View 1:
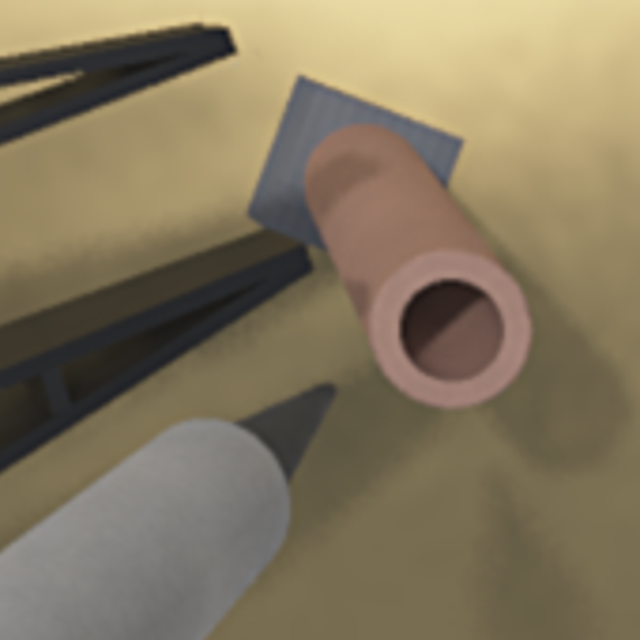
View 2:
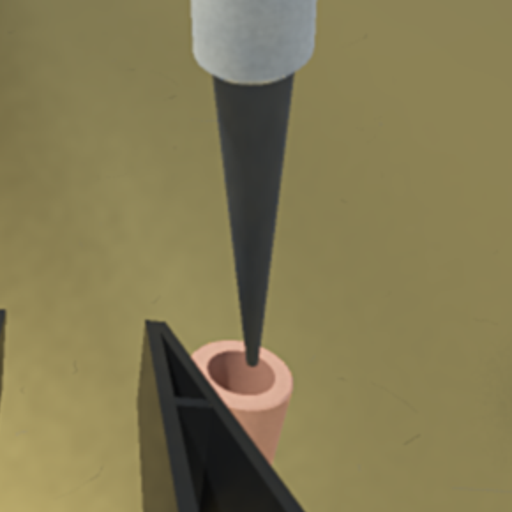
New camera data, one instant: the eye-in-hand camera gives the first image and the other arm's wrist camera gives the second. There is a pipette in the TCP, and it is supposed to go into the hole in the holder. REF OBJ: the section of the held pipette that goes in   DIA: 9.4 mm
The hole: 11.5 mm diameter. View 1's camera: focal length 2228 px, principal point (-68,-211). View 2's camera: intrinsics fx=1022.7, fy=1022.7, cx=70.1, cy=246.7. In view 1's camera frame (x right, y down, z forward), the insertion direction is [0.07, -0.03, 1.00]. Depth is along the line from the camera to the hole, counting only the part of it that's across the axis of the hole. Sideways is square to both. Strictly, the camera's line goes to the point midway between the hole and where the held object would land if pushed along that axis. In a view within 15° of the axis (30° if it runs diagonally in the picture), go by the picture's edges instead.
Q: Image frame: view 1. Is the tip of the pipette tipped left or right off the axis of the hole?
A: Right
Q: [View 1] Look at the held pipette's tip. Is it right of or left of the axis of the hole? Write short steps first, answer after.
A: Tip at (328,390), hole at (451,330)
Gap along the axis ≈ 14.5 mm
Pushed straight in, it lands at (314,351)
Its miss has a component of 133.0 px left
Scale that way ≈ 9.08 px/mm
Offset = 133.0 / 9.08 = 14.6 mm
Answer: Left
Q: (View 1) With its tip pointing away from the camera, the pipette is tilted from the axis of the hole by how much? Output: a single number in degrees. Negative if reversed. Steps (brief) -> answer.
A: Tip at (328,390)
50 mm back along its center line: (225,486)
If it were straight, that would be at (391,570)
The difference has a component of 133.1 px toward the camera
At about 12.16 px/mm, that's 133.1 / 12.16 = 10.9 mm
Its rear end leans asin(10.9 / 50) = 13° that way, so its tip points away from the camera
Answer: 13
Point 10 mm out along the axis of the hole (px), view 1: (466,355)
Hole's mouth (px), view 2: (241,372)
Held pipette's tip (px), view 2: (252,362)
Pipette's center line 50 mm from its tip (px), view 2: (253,88)
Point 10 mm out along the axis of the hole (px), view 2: (252,325)
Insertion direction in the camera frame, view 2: [-0.09, 0.83, 0.55]
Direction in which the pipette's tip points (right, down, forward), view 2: [0.12, 0.70, 0.71]
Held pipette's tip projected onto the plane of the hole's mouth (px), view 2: (235,434)
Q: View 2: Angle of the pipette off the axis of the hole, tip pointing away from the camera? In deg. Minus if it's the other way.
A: 15
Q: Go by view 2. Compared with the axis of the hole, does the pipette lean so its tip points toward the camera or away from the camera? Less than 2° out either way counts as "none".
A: Away
